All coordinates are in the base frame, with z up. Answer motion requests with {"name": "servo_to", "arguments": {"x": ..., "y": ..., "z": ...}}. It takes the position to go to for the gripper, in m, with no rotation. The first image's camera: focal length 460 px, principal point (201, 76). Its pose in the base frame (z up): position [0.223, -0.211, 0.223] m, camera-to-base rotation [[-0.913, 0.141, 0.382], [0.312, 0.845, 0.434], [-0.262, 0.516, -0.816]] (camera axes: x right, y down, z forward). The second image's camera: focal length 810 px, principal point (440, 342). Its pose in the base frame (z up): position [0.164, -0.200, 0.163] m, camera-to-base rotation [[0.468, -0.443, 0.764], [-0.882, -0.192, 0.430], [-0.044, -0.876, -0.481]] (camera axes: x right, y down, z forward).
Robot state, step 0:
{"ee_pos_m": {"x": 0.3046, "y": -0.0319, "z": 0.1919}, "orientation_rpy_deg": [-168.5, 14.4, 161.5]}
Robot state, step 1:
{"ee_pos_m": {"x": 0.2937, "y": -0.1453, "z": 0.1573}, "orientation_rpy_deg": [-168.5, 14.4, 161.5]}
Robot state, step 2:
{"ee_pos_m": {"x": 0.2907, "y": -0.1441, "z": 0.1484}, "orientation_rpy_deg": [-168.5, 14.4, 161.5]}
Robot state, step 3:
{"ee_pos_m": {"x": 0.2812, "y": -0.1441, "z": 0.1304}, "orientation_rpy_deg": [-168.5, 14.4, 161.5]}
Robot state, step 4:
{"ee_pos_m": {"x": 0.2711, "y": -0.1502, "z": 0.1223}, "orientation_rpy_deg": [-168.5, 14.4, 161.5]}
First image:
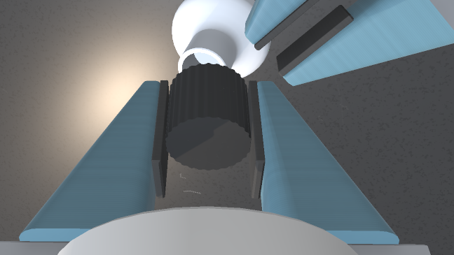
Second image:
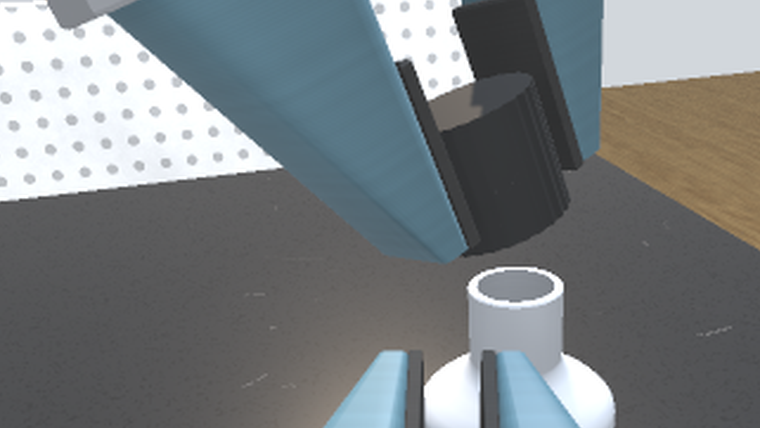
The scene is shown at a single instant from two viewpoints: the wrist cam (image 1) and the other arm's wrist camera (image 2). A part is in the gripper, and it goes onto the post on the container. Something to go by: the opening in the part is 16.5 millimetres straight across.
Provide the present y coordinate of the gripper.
-0.1502 m
